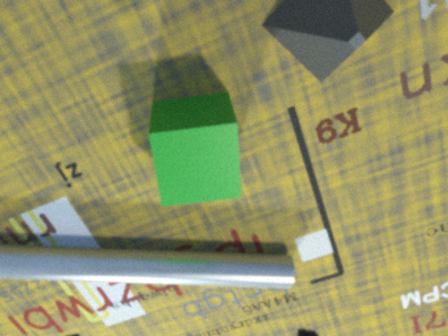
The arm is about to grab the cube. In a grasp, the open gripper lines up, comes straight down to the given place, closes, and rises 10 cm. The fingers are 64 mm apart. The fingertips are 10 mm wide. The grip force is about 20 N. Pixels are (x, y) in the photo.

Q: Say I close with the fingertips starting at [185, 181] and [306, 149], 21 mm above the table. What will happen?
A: A finger hits the cube on the way in.
